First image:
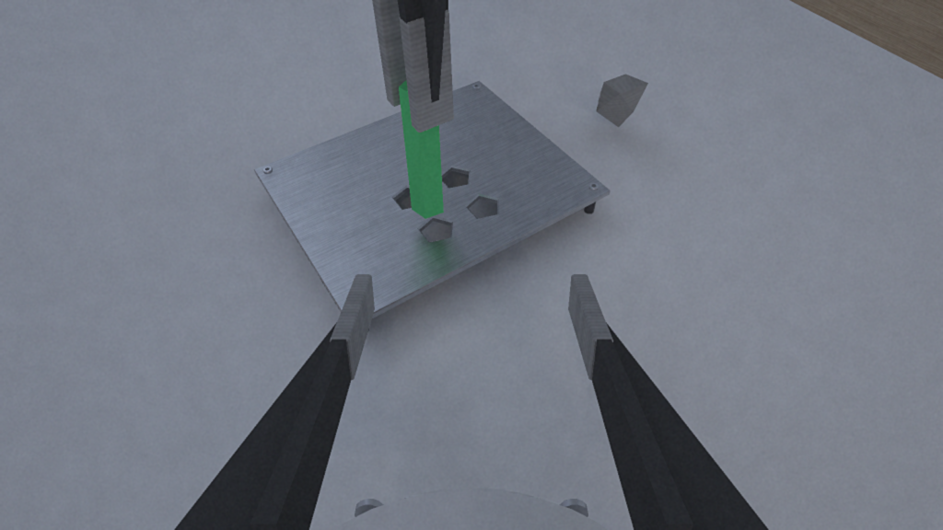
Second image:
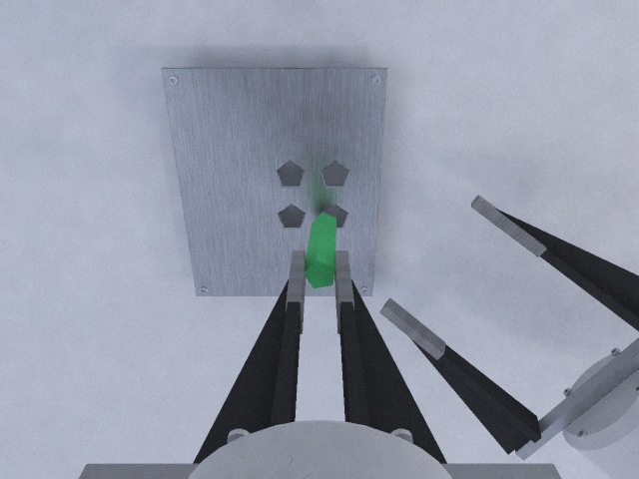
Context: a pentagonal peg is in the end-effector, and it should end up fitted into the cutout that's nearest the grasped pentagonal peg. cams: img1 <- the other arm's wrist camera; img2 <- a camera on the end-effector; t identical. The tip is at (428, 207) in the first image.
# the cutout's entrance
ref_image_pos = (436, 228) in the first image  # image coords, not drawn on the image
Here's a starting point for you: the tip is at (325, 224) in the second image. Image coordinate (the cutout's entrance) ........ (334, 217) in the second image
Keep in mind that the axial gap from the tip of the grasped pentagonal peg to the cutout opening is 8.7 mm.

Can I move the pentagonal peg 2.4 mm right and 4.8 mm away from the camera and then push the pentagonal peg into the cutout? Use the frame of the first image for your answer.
No. That move goes the wrong way. Swing the pentagonal peg's rear end 4° towards the camera, pivoting on its tip. Roll it 13° clockwise, as seen from its rear end. Shift the pentagonal peg 2.4 mm right and 4.8 mm towards the camera. Then slide it straight in.

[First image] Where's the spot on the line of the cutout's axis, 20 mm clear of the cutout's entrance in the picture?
(433, 195)

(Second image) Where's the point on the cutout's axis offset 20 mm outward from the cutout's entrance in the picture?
(335, 233)

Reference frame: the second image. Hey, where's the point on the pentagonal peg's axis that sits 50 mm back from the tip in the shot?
(321, 266)

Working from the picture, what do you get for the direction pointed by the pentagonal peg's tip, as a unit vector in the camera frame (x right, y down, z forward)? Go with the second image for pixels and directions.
[0.05, -0.41, 0.91]

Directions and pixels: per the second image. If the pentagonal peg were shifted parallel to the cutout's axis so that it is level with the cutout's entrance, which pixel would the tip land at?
(324, 217)

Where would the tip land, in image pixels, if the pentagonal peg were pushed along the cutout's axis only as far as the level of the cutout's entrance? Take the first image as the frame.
(430, 221)
